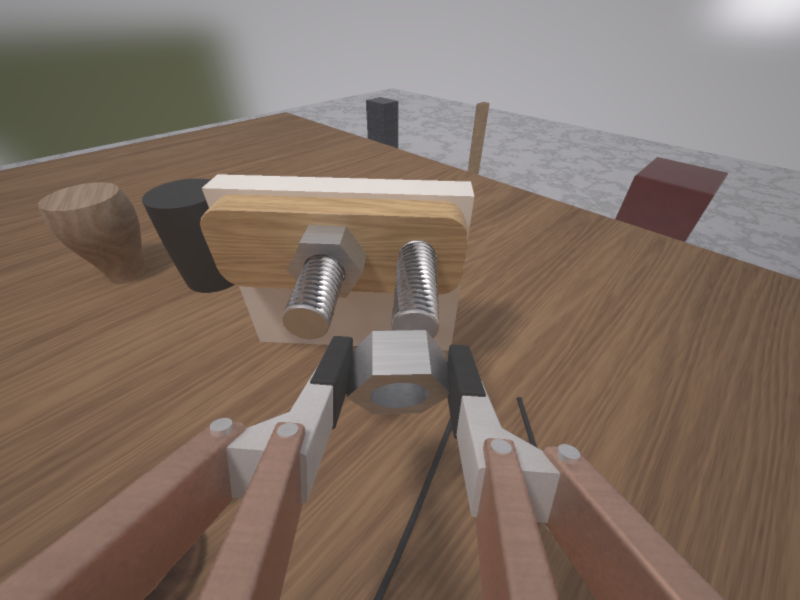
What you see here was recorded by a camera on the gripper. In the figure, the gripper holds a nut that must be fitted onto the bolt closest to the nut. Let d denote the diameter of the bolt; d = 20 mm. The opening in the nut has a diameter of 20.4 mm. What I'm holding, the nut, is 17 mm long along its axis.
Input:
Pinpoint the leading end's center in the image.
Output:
[397, 354]

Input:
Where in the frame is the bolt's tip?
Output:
[414, 329]

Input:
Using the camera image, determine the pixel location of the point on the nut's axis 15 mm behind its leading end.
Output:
[399, 390]

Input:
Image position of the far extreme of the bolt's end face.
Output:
[413, 344]

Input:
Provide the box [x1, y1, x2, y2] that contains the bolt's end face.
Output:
[392, 312, 437, 344]

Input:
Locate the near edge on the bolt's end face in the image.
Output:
[416, 312]

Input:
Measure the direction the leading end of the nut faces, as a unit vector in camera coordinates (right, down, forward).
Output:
[-0.05, -0.77, 0.64]

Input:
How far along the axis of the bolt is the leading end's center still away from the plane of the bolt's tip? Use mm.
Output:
12 mm

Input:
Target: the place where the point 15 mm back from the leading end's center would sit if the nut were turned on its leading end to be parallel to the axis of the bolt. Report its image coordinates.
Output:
[394, 387]

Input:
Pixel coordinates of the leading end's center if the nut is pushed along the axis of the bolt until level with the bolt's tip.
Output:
[399, 331]

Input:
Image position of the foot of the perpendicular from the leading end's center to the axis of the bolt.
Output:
[414, 352]

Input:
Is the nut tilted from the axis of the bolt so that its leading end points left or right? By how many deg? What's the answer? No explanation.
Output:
left, 6.4 deg

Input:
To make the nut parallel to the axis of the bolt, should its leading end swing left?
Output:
no

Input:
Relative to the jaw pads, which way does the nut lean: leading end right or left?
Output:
left

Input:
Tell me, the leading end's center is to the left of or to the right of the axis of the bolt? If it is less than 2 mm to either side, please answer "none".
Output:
left

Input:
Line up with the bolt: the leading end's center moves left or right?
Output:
right

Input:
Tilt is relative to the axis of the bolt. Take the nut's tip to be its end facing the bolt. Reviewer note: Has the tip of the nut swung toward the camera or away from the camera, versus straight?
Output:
The tip has swung 9.2° toward the camera.

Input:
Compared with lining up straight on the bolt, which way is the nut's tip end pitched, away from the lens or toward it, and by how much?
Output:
Toward the lens, 9.2°

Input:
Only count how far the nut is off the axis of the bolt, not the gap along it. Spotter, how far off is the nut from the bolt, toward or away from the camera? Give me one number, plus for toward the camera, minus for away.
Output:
-2 mm

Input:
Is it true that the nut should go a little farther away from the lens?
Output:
No

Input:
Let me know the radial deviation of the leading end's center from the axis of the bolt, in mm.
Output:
6 mm
